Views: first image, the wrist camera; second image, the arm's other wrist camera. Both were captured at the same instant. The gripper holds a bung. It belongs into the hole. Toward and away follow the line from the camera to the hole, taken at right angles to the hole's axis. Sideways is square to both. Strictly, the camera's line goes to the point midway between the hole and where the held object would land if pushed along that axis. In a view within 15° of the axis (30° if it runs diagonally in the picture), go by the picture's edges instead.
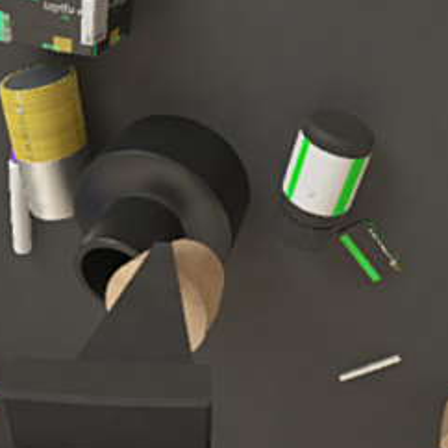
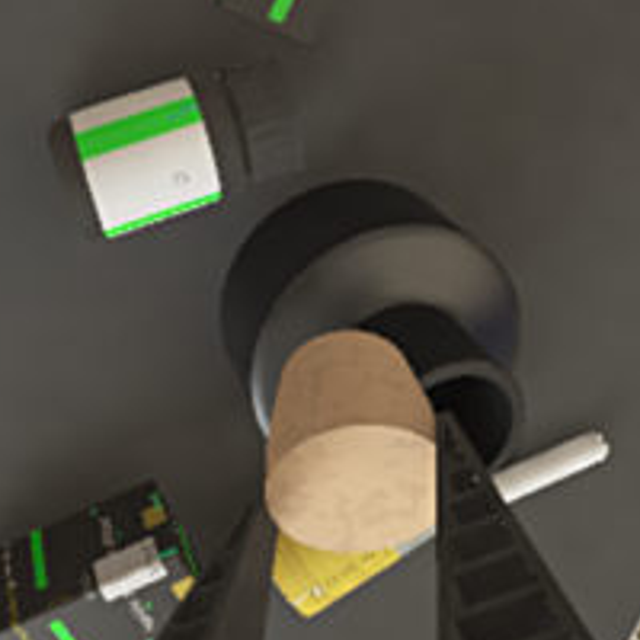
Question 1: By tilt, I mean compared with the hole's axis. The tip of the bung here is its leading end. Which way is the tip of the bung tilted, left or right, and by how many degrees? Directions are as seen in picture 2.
Right, 18 degrees
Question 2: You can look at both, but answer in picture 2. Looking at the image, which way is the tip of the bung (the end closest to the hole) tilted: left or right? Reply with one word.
right
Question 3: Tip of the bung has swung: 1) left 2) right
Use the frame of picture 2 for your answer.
2
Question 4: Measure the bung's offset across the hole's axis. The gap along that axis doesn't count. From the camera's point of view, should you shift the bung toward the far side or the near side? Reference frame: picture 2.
The far side
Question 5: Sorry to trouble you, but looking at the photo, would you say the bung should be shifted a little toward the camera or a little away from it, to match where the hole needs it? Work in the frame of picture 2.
away
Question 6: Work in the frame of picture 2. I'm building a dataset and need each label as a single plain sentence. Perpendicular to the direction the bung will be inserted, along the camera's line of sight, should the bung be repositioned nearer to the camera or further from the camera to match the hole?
It should be repositioned further from the camera.
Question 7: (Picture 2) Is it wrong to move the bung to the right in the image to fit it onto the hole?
No
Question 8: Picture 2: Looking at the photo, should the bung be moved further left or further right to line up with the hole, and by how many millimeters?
Further right, 10.4 mm
